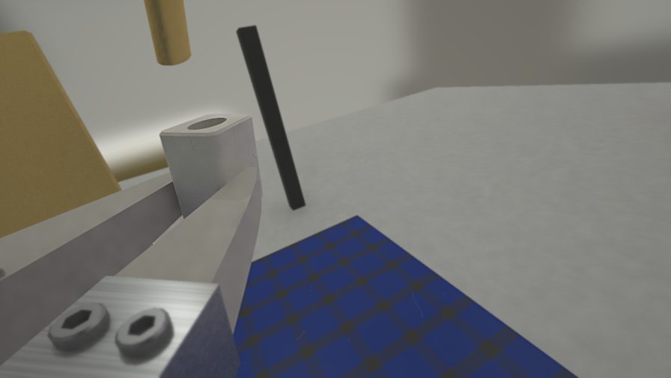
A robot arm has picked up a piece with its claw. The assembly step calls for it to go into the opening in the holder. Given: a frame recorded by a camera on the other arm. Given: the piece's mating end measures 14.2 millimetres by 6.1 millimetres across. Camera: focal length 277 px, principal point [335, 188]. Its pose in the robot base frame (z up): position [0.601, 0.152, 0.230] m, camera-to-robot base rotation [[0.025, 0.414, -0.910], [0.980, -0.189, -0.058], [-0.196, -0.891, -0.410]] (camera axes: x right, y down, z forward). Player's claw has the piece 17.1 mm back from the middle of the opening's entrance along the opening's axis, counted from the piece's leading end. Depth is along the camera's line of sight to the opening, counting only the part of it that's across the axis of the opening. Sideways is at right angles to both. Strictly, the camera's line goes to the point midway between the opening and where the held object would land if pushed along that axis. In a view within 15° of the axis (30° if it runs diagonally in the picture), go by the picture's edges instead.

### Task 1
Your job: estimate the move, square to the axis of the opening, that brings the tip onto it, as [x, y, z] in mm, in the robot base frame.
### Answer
[-7.3, 1.3, -0.1]
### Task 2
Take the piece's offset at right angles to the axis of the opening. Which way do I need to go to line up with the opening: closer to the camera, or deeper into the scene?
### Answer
Deeper into the scene.
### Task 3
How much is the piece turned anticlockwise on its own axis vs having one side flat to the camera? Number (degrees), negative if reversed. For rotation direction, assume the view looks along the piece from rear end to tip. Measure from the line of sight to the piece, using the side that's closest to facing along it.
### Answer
-18.5
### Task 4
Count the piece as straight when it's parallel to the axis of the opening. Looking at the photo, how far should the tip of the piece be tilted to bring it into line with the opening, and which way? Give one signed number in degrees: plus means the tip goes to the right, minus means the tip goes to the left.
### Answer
3.7°
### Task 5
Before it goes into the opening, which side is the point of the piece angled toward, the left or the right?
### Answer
It's angled toward the left.
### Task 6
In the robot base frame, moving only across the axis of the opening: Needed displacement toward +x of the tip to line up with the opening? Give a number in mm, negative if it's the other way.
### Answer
-7
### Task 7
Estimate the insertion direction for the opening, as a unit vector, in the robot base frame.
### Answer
[-0.02, -0.18, -0.98]
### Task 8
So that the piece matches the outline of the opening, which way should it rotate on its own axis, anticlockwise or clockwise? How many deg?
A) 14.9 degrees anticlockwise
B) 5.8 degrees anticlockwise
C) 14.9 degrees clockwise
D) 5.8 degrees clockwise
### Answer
C
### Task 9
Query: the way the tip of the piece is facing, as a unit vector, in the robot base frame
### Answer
[-0.24, -0.34, -0.91]
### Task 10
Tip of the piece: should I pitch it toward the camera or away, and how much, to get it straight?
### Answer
Toward, 16.2°
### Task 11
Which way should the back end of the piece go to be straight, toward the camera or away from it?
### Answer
Away from the camera, by 16.2°.
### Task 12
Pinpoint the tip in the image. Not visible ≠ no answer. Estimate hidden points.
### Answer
[174, 56]
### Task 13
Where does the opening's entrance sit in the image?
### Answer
[208, 123]
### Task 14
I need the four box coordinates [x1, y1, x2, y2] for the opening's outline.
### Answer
[187, 117, 226, 129]
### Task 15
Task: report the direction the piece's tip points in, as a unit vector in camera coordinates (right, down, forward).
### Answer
[-0.17, 0.77, 0.61]
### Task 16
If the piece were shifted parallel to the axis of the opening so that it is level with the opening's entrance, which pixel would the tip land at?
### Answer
[192, 129]
